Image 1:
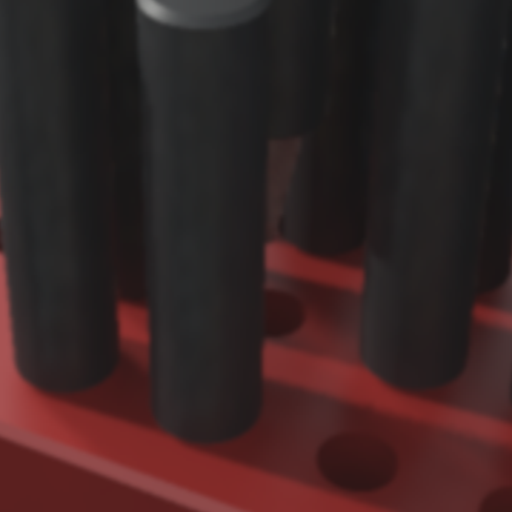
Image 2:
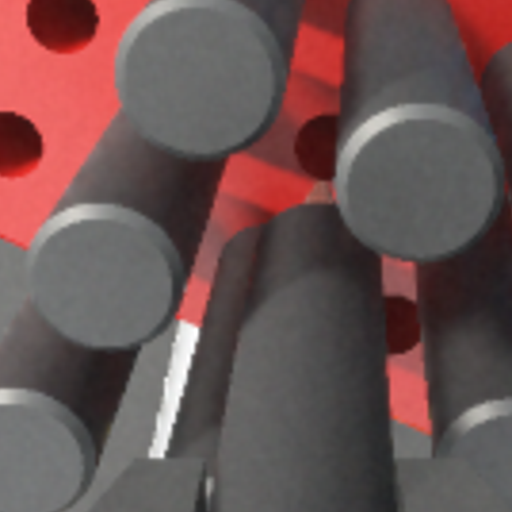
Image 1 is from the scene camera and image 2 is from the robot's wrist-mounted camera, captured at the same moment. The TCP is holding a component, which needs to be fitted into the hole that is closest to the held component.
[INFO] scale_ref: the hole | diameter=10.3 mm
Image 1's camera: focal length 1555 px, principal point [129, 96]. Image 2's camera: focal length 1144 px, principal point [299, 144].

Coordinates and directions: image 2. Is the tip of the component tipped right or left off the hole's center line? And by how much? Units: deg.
1° left
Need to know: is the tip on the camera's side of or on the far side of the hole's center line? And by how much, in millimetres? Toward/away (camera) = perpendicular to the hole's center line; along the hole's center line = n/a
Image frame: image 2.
0.8 mm to the far side
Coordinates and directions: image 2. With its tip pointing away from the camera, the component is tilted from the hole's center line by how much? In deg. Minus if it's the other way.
-1
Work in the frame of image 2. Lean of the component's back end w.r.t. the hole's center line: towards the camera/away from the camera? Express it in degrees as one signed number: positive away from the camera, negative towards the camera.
1
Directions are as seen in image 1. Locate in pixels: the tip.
[266, 240]
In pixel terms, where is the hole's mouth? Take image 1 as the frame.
[269, 312]
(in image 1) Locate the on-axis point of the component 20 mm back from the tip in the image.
[270, 119]
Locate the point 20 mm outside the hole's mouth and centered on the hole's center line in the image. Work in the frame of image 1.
[272, 198]
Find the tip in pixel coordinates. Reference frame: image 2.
[321, 187]
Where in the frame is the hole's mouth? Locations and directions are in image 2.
[330, 147]
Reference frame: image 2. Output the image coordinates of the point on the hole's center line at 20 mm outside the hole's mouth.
[326, 201]
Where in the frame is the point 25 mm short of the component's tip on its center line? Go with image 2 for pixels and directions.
[316, 272]
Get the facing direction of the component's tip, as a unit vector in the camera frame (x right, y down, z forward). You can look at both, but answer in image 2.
[0.04, -0.34, 0.94]
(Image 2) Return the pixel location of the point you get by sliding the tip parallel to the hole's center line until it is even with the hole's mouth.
[324, 152]
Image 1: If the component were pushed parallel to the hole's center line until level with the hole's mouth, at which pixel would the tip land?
[264, 316]
